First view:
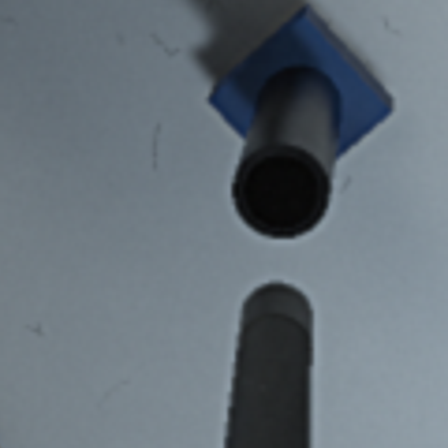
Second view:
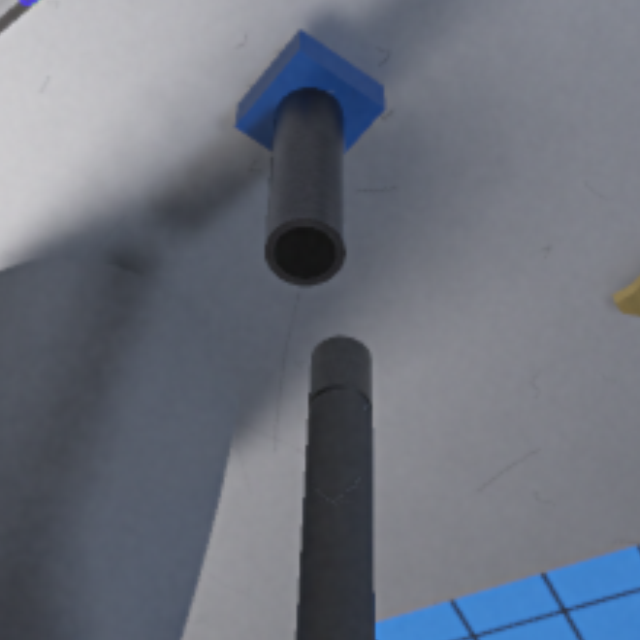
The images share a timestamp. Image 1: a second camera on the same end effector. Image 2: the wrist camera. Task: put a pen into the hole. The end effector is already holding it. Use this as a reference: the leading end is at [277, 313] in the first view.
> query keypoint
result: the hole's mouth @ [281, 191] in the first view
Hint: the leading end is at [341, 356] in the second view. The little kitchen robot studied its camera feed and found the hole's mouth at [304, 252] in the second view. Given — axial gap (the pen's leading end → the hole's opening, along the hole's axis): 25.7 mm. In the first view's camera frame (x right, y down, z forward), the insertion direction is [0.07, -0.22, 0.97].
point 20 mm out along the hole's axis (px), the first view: [269, 247]
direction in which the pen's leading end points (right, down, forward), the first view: [0.03, -0.21, 0.98]
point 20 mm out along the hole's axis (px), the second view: [302, 341]
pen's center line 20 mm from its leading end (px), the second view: [339, 464]
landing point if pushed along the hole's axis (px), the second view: [340, 240]
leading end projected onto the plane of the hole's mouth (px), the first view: [291, 236]
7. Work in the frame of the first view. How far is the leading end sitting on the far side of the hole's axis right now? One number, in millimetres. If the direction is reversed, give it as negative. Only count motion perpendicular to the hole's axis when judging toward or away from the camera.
5
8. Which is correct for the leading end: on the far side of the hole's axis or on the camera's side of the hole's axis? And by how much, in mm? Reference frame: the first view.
5 mm to the far side
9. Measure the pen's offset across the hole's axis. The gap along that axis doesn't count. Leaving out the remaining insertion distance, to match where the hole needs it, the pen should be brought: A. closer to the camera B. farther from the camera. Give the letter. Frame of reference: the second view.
B
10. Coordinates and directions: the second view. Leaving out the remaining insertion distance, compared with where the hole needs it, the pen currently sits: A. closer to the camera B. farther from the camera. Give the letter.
A
